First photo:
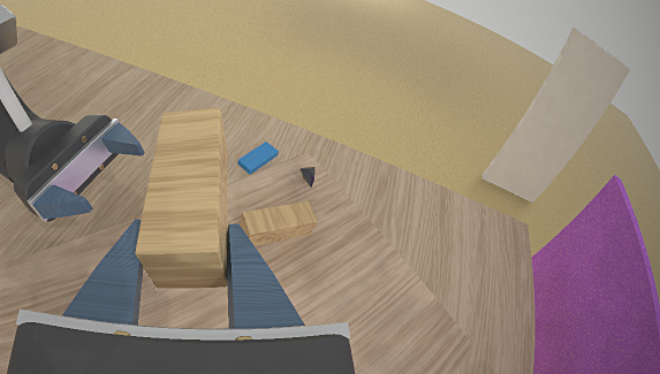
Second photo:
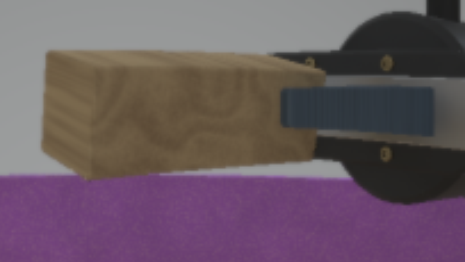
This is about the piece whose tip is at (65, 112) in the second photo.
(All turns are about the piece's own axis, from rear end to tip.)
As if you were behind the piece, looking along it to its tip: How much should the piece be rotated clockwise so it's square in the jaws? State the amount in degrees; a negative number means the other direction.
13
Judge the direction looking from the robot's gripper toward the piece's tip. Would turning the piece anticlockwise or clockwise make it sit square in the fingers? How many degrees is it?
Clockwise, 13°
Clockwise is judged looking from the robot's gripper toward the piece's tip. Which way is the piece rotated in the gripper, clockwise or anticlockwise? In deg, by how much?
Anticlockwise, 13°
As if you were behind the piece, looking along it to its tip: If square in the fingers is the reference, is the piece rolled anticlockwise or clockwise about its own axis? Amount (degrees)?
Anticlockwise, 13°
